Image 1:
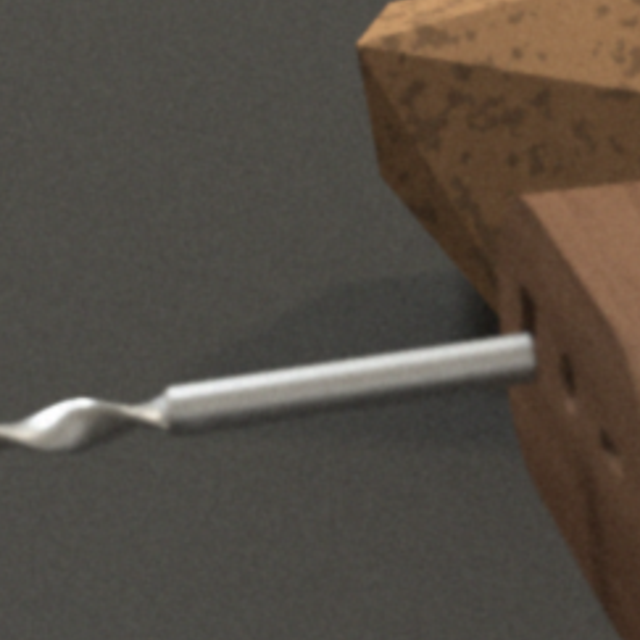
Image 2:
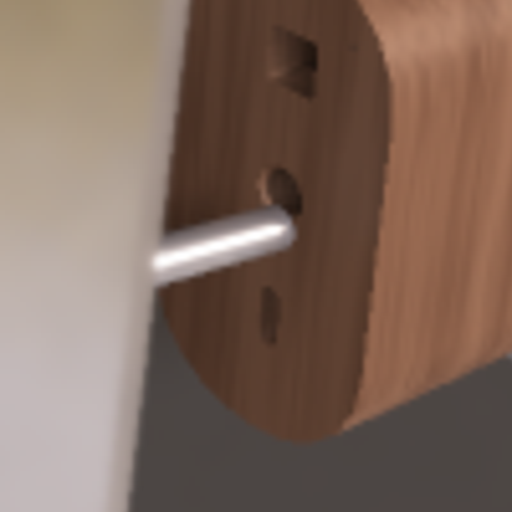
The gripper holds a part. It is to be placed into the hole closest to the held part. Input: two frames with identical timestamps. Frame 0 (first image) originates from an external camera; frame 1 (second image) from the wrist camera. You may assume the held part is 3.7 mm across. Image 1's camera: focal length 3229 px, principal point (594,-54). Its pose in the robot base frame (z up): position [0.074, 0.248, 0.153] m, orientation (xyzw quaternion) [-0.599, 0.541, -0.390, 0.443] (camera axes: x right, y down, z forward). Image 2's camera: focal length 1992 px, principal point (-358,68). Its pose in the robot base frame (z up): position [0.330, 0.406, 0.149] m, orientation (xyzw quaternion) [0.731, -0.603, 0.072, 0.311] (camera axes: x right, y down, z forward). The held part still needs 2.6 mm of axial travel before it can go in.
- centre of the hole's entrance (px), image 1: (567,383)
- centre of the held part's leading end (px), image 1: (535,357)
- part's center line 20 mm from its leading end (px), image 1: (264,398)
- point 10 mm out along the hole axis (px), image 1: (436,400)
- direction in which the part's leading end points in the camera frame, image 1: [0.98, -0.13, 0.17]
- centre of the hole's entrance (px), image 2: (280,193)
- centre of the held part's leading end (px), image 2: (280,226)
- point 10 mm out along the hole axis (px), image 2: (185,230)
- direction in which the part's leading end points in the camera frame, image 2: [0.90, -0.19, 0.39]
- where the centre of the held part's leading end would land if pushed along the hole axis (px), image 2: (305,216)
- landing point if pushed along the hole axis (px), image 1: (569,353)
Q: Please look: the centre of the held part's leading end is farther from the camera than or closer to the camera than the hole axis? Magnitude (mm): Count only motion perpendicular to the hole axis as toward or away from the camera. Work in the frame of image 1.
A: 2 mm closer
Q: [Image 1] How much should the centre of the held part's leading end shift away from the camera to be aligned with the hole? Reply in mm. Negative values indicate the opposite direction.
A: 2
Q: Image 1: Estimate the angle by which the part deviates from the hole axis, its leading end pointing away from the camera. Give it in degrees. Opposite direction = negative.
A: -5
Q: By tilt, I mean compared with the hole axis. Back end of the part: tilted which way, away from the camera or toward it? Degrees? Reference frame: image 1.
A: Away from the camera, 5°
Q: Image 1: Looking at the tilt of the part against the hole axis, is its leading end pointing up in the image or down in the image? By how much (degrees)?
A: 1° up
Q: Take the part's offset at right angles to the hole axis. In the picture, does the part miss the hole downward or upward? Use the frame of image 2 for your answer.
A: It misses downward in the picture.
